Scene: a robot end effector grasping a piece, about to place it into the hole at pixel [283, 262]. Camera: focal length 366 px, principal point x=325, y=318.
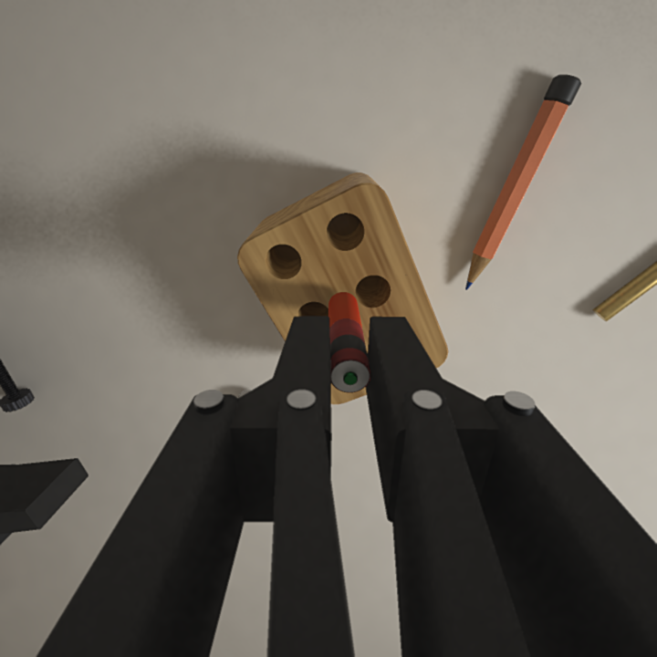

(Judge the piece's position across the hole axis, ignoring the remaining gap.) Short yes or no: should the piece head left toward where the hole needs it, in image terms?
Yes
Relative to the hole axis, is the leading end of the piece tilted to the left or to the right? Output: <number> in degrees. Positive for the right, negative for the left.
-1
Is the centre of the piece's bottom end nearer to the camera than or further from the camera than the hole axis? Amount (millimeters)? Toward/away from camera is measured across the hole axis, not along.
further, 12 mm
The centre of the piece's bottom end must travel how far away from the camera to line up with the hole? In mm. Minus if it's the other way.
-12
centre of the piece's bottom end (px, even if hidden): x=342, y=305
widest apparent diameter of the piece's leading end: 28 px
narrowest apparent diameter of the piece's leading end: 25 px
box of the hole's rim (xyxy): [265, 244, 301, 279]
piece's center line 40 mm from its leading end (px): x=349, y=367
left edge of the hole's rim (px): x=265, y=259
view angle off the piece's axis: 24°
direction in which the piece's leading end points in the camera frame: [0.00, -0.44, 0.90]
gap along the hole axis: 4 mm
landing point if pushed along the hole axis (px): x=342, y=300
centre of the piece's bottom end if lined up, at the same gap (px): x=282, y=265
